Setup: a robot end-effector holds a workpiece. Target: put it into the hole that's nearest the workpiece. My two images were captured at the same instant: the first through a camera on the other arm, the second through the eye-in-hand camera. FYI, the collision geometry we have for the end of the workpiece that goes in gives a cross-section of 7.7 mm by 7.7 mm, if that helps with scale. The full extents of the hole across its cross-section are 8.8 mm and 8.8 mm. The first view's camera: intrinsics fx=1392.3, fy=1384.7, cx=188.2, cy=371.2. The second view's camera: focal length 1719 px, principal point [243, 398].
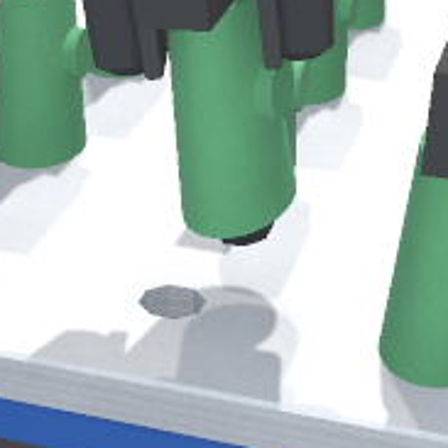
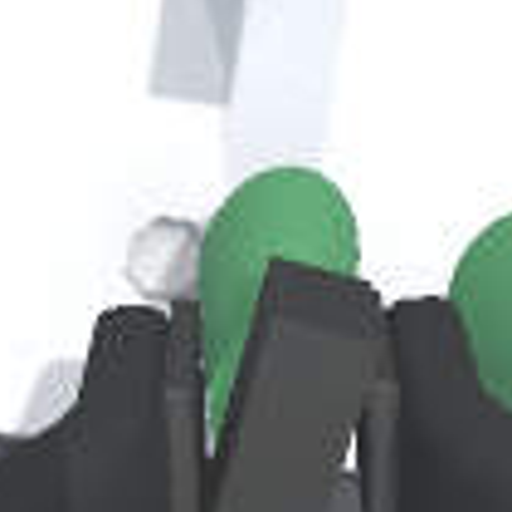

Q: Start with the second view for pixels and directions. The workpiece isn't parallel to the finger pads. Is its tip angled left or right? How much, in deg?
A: 0°
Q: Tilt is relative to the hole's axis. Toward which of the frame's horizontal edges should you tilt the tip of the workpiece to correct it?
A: Toward the bottom edge
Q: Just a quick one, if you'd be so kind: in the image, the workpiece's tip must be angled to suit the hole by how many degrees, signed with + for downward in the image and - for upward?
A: +6°
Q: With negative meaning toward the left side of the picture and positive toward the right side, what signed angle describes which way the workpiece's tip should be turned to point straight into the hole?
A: -9°
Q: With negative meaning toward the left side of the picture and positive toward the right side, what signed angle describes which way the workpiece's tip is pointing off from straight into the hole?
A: +9°
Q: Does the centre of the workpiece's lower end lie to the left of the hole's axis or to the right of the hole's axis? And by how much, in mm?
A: right, 9.2 mm
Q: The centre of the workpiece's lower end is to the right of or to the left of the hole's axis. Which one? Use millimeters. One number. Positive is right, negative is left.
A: 9.2
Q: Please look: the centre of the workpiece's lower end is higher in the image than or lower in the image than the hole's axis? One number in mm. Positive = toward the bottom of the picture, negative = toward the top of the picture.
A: -3.2
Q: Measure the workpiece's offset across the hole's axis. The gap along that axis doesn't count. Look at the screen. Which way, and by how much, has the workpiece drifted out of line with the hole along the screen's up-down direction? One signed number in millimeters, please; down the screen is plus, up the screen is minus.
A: -3.2 mm
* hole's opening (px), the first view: [172, 301]
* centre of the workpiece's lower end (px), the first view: [244, 230]
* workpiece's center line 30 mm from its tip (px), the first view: [217, 28]
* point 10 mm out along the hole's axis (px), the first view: [174, 238]
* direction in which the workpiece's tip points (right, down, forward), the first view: [0.13, 0.78, 0.61]
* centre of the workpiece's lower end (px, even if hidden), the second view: [276, 250]
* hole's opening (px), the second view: [170, 261]
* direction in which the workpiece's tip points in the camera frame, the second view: [0.01, -0.40, 0.91]
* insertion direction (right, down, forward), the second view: [-0.15, -0.30, 0.94]
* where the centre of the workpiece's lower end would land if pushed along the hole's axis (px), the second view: [260, 227]
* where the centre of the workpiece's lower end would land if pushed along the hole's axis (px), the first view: [240, 296]
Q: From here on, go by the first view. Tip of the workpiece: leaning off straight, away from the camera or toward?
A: Away
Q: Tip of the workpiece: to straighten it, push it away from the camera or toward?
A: Toward
